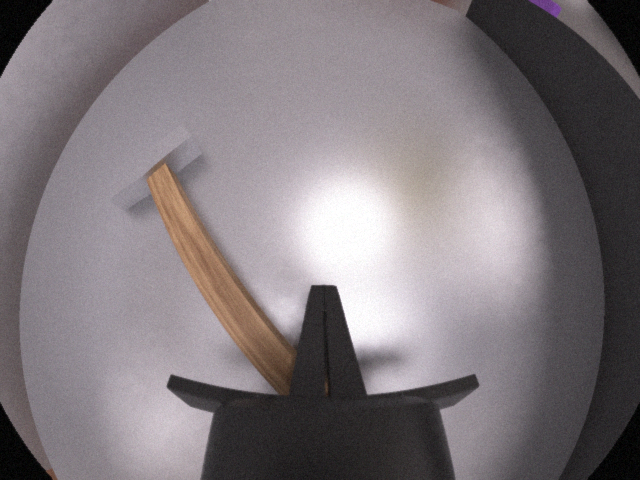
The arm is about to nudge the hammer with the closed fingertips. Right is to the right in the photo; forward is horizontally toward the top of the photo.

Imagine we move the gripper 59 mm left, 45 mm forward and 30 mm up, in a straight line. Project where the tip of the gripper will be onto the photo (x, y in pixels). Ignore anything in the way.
(204, 183)

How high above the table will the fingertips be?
36 mm

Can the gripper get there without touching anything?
Yes.
